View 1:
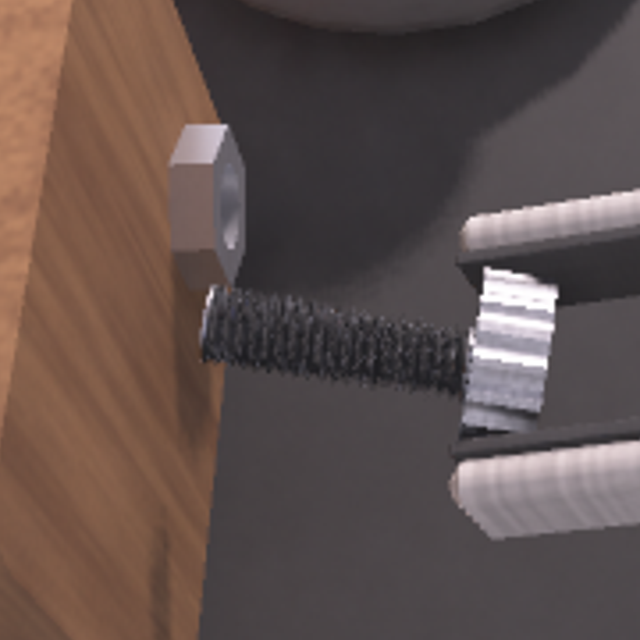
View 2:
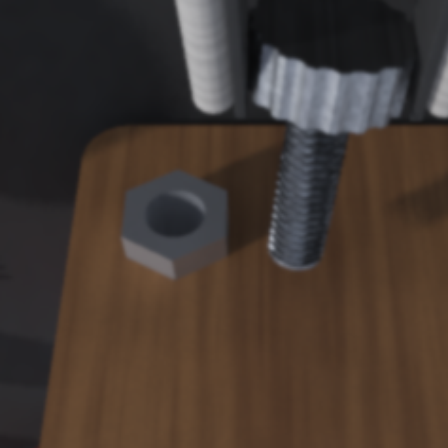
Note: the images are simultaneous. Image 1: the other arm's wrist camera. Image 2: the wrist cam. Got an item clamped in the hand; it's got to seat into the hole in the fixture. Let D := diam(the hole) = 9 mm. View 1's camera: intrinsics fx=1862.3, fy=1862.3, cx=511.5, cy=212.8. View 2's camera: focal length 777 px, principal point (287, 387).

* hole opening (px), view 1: (230, 206)
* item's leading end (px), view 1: (205, 323)
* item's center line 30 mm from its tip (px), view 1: (510, 372)
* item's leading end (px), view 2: (295, 252)
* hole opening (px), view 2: (175, 213)
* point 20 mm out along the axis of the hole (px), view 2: (156, 106)
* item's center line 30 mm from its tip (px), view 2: (331, 52)
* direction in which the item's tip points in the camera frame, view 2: [-0.12, 0.61, 0.78]
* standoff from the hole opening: 0.9 mm
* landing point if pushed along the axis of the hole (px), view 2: (295, 256)
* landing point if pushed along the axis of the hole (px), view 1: (197, 323)

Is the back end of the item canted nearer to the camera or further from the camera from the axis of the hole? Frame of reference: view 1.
further

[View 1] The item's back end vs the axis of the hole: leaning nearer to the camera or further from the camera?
further

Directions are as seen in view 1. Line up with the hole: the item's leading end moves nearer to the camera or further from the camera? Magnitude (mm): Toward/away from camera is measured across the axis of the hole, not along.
further, 15.4 mm

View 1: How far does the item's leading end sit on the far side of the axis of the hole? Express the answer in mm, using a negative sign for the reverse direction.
-15.4

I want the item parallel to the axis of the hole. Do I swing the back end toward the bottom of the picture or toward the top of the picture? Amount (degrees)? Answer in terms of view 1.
up, 10°

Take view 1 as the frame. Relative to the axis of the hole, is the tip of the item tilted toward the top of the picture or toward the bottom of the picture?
up
